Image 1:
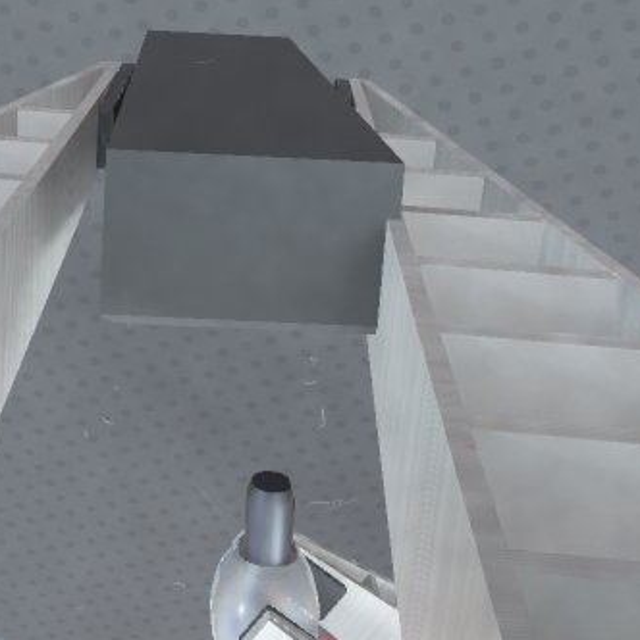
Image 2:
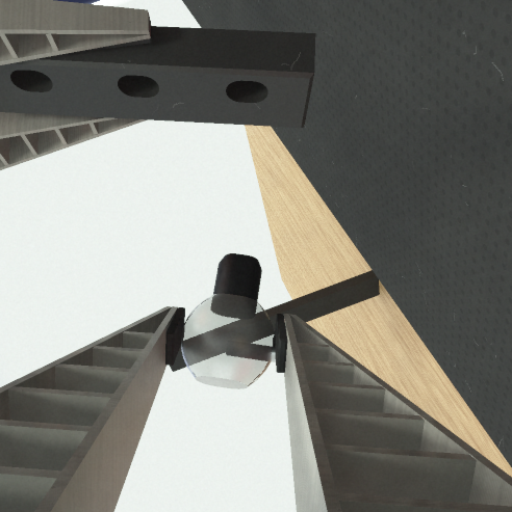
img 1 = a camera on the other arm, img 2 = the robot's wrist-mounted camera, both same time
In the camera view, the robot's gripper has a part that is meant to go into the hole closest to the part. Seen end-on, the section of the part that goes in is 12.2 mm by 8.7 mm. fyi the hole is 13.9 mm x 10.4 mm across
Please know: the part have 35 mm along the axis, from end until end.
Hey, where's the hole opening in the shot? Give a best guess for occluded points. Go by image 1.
[243, 141]
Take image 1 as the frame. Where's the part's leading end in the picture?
[271, 481]
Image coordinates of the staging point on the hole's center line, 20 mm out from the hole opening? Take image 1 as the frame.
[236, 251]
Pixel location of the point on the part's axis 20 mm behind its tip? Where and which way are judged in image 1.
[265, 586]
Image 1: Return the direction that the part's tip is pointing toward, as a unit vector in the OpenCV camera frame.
[0.05, -1.00, -0.04]
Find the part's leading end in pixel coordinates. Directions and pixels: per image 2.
[241, 259]
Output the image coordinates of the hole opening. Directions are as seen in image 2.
[246, 92]
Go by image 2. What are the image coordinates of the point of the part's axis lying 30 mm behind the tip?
[224, 363]
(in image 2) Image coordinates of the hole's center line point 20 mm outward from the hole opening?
[243, 143]
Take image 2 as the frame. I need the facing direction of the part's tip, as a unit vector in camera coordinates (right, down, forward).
[0.16, -0.93, 0.32]
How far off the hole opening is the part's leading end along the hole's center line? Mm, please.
64.4 mm
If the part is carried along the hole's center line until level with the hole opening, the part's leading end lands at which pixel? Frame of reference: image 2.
[254, 72]
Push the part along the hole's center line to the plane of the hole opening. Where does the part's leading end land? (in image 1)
[294, 141]
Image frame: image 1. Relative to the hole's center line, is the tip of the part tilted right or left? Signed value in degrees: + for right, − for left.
-0.4
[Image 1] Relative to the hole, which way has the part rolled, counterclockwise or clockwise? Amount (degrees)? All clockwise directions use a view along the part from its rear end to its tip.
counterclockwise, 0.4°
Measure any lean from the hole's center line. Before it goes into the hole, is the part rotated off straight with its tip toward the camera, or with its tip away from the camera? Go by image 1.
It's rotated with its tip away from the camera.
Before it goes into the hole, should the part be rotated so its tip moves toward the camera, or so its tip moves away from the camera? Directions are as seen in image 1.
It should be rotated so its tip moves toward the camera.
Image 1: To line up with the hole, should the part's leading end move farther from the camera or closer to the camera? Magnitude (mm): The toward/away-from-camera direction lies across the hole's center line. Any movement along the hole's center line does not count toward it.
closer, 2.9 mm
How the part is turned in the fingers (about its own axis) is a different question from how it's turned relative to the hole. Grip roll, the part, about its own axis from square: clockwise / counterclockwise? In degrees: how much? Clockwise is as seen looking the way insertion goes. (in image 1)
0.0°
